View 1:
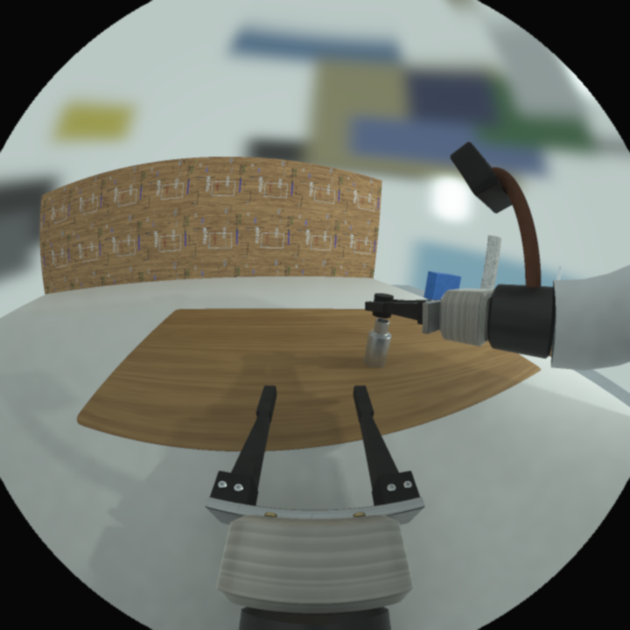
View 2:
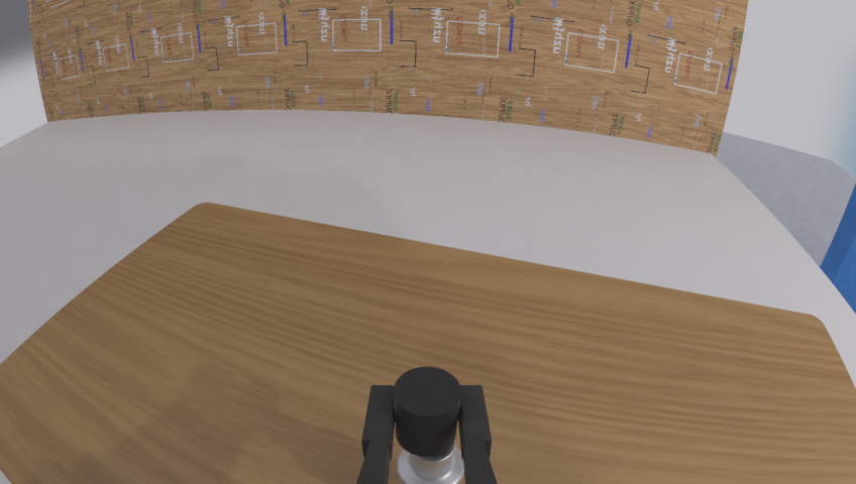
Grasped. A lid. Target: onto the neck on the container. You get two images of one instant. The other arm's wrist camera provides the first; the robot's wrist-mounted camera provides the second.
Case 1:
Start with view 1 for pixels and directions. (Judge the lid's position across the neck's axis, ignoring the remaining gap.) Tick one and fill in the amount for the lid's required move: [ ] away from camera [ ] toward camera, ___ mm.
Away from camera, 1.8 mm

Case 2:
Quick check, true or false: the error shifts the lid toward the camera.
True

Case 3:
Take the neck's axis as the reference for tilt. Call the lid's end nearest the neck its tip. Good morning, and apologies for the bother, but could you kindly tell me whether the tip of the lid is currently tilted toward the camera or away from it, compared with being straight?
Toward

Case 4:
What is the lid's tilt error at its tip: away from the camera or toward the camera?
The tip is off by 2° toward the camera.

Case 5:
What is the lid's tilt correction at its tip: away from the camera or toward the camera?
The tip needs 2° away from the camera.

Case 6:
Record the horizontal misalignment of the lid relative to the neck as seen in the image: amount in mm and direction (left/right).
2.3 mm left

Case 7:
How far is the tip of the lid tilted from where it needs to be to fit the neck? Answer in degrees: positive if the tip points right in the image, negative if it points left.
+2°
